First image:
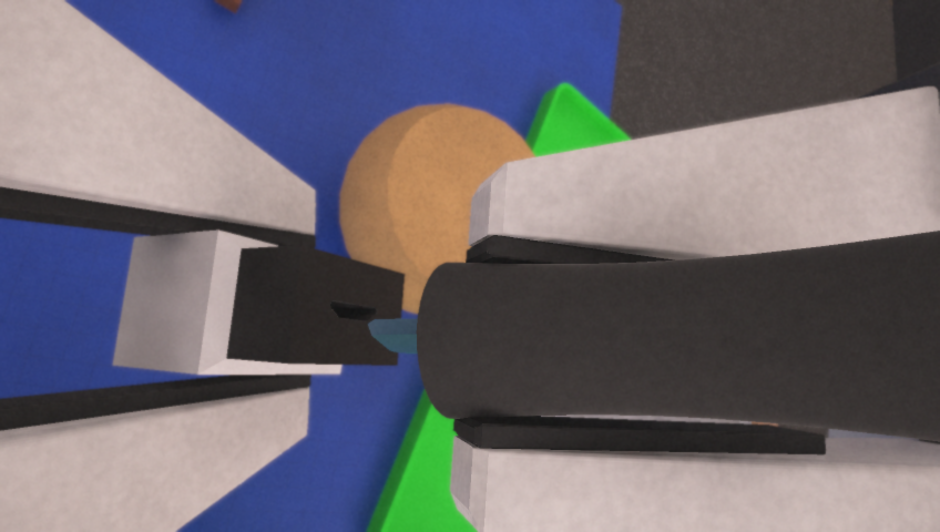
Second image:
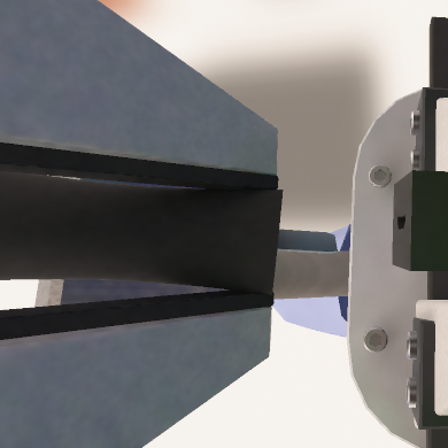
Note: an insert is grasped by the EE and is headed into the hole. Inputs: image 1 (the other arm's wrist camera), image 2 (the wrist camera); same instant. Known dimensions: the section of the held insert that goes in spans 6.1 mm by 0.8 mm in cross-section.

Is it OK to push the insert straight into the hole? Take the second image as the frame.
No. Tilt the insert's tail end 3° toward the bottom of the picture and 5° further from the camera, pivoting on its tip. Twist it 21° anticlockwise, as seen from its tail end. Move the insert 3 mm toward the top of the picture and 5 mm nearer to the camera. Then guide it straight in.
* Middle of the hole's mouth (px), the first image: [355, 312]
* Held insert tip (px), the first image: [382, 340]
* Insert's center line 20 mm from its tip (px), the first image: [630, 338]
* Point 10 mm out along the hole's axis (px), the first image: [442, 313]
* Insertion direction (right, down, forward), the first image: [-0.88, 0.03, 0.47]
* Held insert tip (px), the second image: [335, 244]
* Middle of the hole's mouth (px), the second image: [401, 222]
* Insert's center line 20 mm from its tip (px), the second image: [151, 233]
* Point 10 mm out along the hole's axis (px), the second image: [311, 220]
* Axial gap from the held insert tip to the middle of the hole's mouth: 7 mm
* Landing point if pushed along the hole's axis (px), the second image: [395, 245]
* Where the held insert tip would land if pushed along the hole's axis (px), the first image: [317, 336]
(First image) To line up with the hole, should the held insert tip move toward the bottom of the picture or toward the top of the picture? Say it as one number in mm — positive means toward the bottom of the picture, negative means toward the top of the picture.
-2
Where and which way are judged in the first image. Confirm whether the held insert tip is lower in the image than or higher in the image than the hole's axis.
Lower
